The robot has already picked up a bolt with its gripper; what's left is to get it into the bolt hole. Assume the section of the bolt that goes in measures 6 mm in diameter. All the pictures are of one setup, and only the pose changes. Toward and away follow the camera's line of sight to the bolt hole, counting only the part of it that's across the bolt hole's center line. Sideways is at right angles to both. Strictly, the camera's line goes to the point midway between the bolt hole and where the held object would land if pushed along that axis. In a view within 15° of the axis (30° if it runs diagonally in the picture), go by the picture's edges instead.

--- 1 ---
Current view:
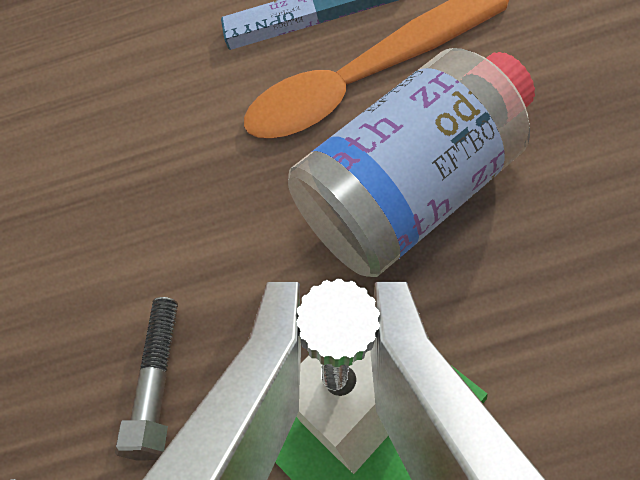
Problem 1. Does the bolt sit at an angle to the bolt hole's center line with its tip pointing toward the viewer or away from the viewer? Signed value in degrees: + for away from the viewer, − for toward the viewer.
+10

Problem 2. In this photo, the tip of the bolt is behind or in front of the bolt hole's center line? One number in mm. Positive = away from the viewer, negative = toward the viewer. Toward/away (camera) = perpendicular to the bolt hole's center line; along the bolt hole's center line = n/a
+0.9

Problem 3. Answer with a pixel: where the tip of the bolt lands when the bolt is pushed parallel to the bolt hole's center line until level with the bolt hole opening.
[335, 379]

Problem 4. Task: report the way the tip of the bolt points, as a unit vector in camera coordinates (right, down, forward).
[0.01, 0.44, 0.90]

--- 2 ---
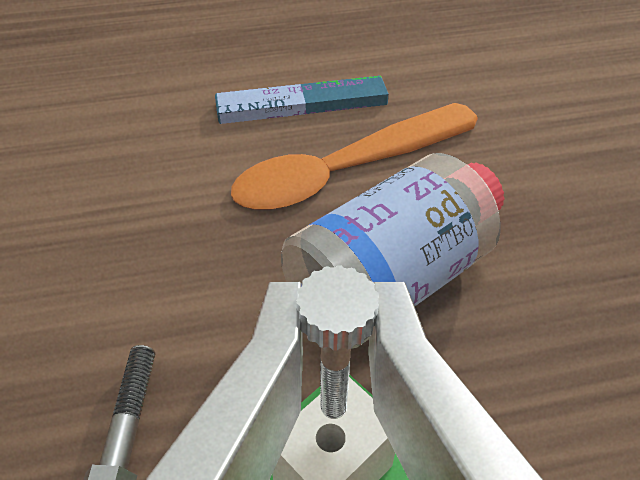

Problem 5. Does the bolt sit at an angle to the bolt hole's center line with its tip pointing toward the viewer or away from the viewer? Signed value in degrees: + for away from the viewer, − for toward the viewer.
0

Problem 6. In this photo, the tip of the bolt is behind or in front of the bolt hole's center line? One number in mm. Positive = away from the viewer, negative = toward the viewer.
-0.4

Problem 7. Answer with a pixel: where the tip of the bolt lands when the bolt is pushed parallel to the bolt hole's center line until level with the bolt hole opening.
[332, 439]

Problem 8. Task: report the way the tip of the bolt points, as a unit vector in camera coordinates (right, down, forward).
[0.00, 0.65, 0.76]

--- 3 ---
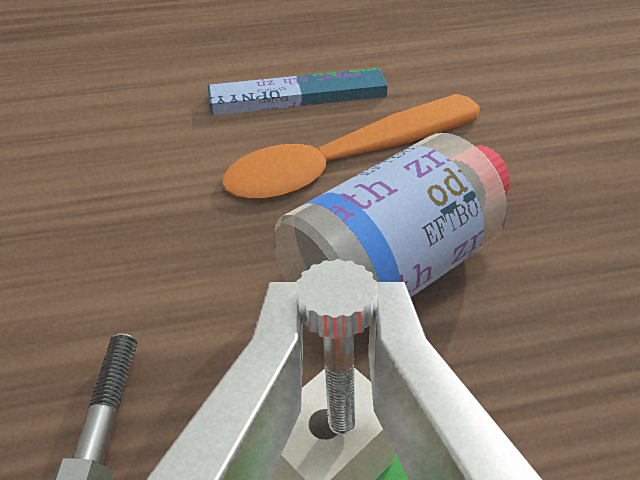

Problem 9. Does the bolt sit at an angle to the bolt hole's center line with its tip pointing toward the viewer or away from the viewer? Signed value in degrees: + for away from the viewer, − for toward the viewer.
-6

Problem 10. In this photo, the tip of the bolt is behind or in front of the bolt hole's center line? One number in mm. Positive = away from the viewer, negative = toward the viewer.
-0.6

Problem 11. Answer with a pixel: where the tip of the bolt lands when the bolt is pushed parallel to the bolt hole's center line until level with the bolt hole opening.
[341, 427]

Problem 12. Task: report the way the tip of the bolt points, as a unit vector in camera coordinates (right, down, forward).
[0.05, 0.76, 0.65]

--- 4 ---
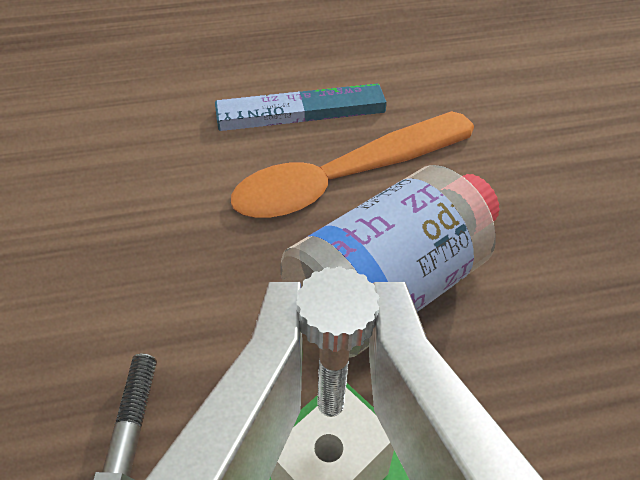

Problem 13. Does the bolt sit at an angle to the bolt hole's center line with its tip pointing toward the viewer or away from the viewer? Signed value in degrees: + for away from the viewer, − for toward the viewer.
+1

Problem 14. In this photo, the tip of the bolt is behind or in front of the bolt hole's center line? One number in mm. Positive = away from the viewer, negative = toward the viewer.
+0.5

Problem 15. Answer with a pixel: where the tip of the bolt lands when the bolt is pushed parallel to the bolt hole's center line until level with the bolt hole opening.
[328, 446]

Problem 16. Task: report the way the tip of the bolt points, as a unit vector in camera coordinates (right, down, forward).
[-0.02, 0.64, 0.77]

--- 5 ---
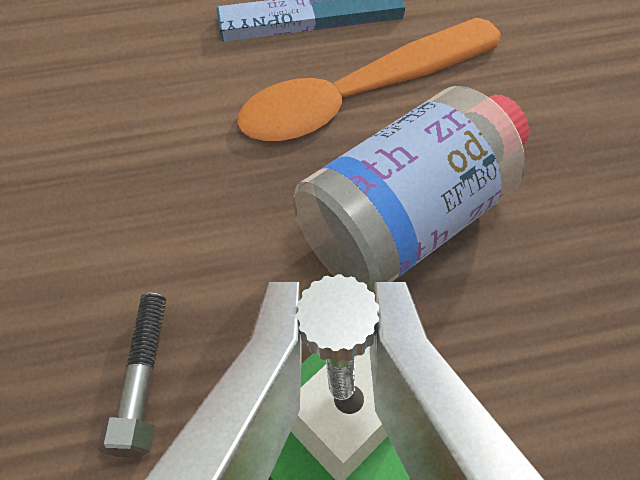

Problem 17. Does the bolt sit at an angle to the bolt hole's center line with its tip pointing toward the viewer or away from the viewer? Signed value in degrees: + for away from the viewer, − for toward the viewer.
0

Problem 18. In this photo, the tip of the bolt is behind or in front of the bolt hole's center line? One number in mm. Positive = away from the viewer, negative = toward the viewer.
-0.6

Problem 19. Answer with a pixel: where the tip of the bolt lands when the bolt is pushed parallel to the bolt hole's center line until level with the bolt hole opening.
[340, 400]

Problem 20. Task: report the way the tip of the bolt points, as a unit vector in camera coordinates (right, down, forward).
[0.05, 0.51, 0.86]

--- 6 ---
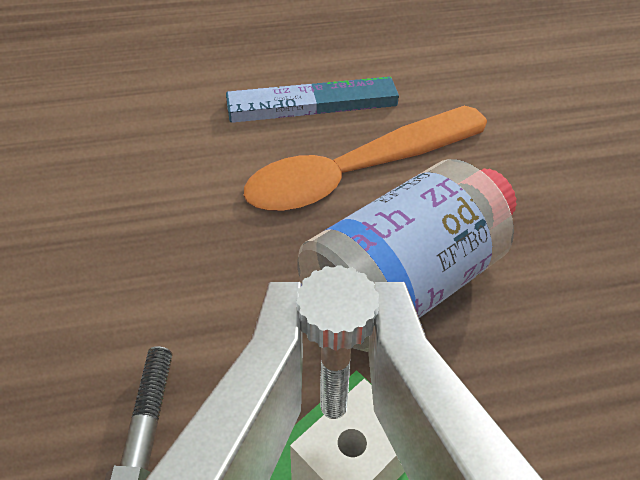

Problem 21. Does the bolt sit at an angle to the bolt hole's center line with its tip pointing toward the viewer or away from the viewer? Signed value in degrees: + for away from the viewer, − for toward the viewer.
-1

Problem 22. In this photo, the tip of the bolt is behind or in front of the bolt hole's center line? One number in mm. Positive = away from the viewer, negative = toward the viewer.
-1.2

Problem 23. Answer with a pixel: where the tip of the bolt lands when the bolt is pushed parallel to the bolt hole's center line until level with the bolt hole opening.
[330, 444]

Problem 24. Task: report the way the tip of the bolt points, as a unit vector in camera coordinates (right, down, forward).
[0.00, 0.66, 0.76]

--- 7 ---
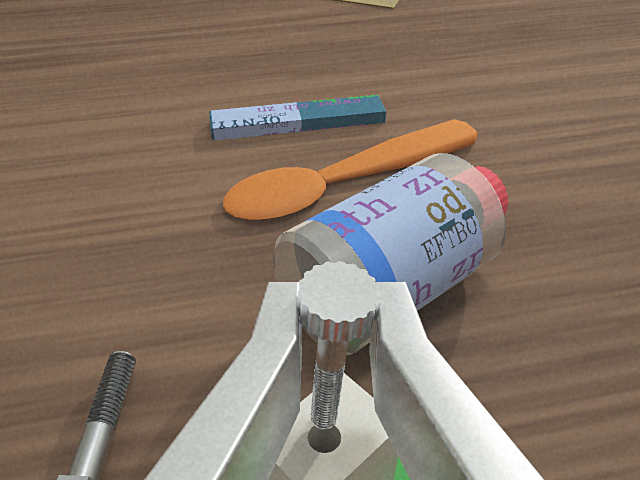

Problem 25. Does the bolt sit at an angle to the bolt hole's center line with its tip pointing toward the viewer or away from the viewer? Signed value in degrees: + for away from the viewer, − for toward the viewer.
0

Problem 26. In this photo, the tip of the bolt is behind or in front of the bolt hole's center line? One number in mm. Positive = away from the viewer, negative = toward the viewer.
+3.3

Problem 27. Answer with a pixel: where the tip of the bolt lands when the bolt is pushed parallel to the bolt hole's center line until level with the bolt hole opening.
[323, 423]

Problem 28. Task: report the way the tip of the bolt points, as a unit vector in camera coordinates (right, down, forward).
[-0.06, 0.73, 0.68]

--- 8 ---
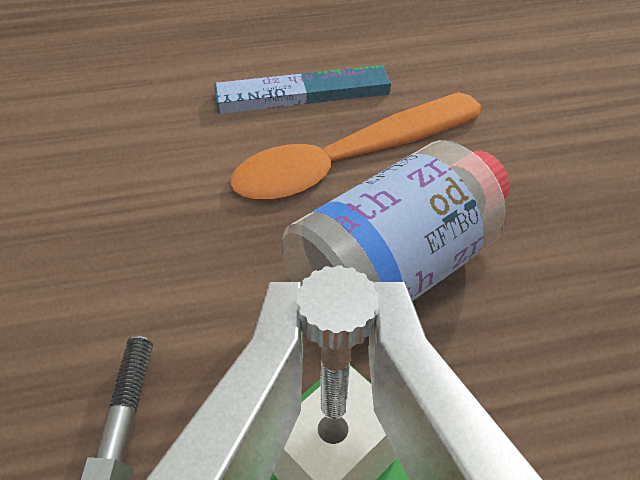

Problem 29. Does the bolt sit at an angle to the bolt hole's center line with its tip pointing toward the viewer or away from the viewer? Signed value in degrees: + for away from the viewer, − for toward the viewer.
0

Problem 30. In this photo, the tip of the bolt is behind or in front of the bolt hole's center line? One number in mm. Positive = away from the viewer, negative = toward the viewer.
0.0

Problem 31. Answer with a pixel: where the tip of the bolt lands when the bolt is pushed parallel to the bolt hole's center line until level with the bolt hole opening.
[333, 429]

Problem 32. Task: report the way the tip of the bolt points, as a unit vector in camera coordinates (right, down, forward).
[0.00, 0.66, 0.76]
